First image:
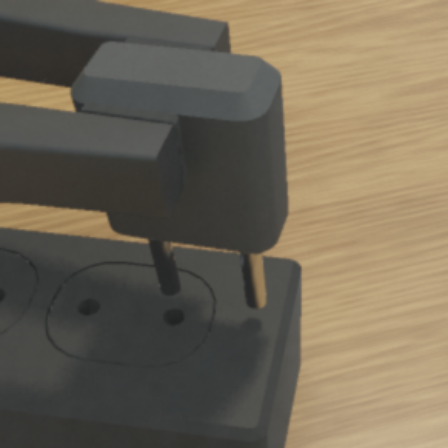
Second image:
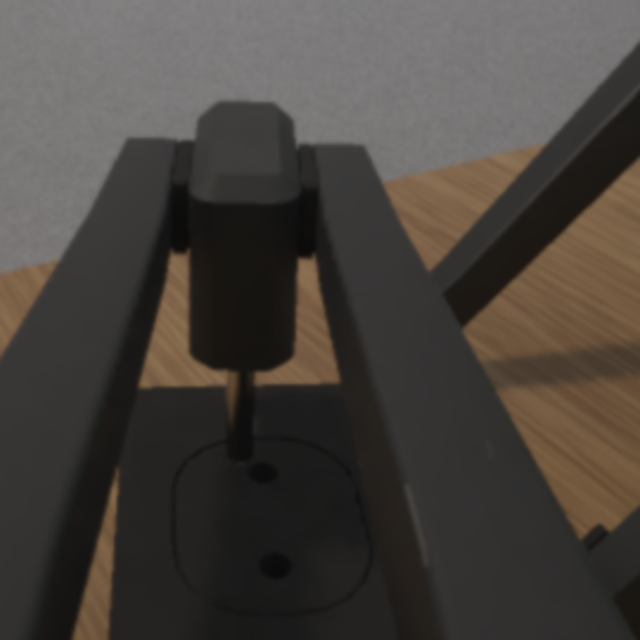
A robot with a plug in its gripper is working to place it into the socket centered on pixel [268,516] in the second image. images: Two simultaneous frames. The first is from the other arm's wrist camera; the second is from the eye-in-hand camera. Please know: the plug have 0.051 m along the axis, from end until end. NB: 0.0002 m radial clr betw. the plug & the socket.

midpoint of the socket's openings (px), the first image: (131, 311)
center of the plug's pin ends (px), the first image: (213, 296)
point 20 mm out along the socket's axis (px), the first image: (112, 242)
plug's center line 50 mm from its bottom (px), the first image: (173, 71)
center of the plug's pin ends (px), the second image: (240, 415)
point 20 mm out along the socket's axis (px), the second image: (273, 400)
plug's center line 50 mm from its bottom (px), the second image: (245, 139)
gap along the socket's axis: 4.4 mm
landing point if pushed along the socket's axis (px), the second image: (239, 438)
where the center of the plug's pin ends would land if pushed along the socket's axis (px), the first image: (215, 310)
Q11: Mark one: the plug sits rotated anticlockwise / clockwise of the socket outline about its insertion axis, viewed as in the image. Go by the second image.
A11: clockwise
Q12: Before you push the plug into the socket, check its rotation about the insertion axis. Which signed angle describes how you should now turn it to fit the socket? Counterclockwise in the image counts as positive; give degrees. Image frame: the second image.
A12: +5°
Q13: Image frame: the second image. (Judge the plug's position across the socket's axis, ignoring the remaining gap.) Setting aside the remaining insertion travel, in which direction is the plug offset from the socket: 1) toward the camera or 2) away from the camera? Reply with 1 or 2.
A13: 2
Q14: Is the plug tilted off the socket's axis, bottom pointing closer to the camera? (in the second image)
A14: no
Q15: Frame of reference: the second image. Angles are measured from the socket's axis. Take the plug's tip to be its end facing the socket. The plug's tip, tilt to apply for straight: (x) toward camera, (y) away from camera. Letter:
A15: x
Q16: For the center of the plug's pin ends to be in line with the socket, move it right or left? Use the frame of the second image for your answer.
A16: right
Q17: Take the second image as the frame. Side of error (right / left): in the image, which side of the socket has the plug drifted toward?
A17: Left
